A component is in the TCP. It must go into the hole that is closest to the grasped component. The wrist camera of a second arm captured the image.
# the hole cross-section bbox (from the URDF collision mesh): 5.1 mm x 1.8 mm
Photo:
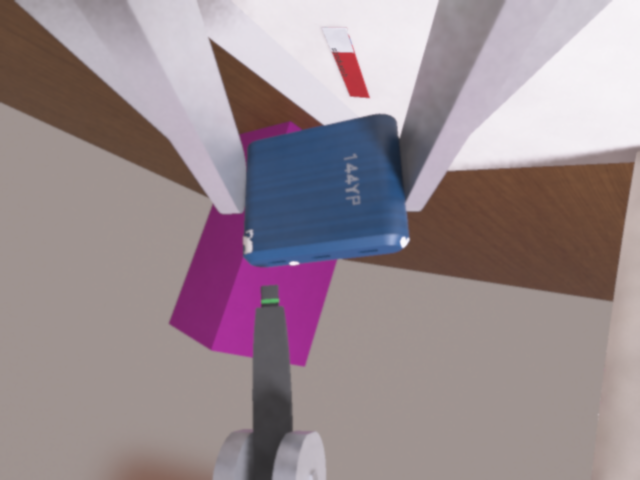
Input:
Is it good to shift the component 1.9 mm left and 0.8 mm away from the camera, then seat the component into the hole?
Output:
No. That move goes the wrong way. Swing the component's tail end 2.4° left, pivoting on its tip. Twist it 14.0° counterclockwise, as seen from its tail end. Shift the component 1.9 mm right and 0.8 mm away from the camera. Then slide it straight in.

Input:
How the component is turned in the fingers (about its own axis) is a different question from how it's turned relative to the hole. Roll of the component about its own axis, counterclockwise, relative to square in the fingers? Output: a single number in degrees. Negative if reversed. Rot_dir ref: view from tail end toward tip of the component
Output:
-14.0

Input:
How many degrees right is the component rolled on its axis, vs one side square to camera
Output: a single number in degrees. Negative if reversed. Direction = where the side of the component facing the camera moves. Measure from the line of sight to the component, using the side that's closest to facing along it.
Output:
-11.8

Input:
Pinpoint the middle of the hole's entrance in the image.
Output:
(277, 262)

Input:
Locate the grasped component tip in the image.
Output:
(269, 285)

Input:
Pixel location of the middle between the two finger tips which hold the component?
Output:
(273, 431)

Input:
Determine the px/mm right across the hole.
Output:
3.8

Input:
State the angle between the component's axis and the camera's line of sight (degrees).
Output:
79.8

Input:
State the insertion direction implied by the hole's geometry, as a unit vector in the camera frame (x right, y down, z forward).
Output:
[-0.02, -0.95, 0.32]

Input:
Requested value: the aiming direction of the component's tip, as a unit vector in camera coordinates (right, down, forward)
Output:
[-0.06, -0.96, 0.28]

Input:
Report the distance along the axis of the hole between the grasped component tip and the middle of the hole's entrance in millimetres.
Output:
6.4 mm

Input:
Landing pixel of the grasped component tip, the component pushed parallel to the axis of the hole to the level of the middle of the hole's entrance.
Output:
(269, 261)
